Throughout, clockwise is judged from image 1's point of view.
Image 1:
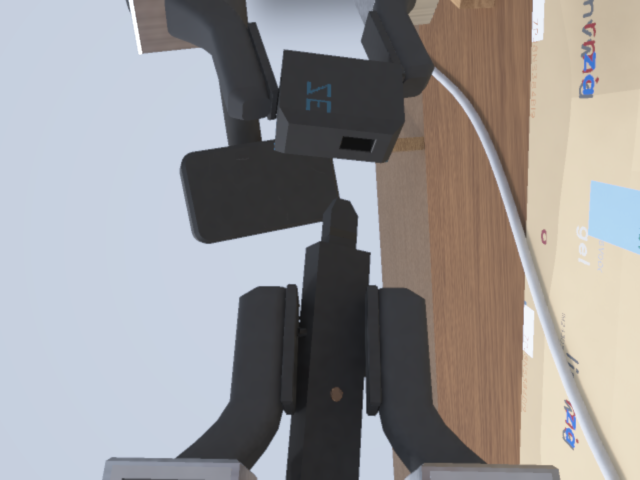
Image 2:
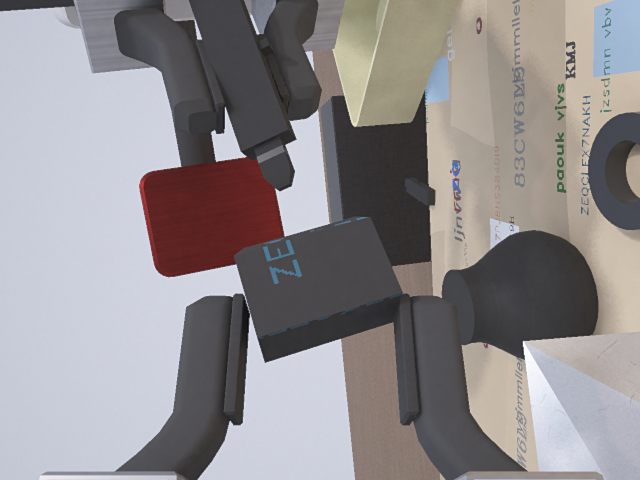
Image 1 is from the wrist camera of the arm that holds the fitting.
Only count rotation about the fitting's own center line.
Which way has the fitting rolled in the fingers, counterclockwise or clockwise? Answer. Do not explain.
clockwise

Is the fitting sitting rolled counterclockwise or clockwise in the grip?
clockwise

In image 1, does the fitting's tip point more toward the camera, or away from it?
away
